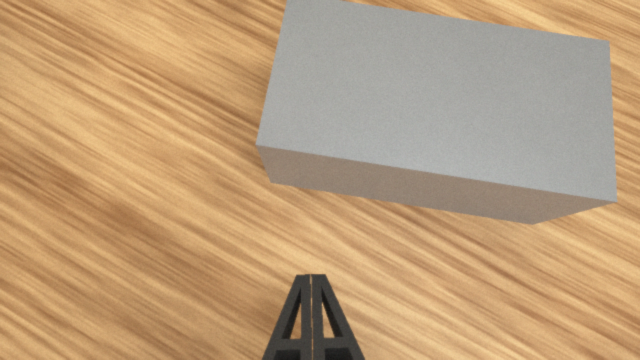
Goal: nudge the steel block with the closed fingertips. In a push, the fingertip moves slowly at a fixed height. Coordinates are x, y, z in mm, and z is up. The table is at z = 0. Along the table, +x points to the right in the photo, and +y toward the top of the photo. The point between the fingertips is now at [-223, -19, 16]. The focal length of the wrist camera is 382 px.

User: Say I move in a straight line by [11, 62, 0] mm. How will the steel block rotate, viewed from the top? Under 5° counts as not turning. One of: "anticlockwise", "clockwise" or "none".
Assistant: clockwise

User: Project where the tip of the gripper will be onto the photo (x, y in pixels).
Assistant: [344, 93]

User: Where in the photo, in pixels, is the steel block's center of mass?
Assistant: [421, 119]
